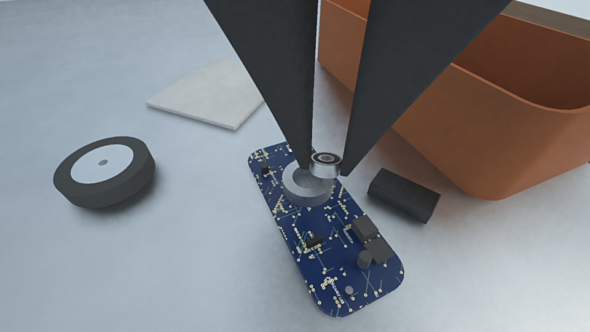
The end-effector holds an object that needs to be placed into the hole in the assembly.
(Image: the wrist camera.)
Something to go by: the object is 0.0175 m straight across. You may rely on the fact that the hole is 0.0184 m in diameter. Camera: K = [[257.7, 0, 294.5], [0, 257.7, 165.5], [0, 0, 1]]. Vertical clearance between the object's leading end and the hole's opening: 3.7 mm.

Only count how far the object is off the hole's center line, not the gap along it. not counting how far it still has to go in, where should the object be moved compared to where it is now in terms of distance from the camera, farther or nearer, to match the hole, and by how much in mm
nearer, 2.0 mm
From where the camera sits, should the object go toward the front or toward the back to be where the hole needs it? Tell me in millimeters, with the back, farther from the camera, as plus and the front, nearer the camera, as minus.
-2.0 mm
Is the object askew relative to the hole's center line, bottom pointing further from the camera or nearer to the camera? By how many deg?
Nearer, 18°
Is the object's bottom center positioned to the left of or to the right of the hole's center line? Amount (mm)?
Right, 9.4 mm
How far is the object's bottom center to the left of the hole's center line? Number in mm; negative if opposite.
-9.4
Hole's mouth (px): (308, 176)
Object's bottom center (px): (324, 170)
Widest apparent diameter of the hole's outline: 31 px
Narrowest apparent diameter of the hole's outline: 23 px
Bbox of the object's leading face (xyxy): [309, 164, 340, 178]
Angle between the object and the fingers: 26°
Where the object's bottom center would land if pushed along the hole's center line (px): (324, 175)
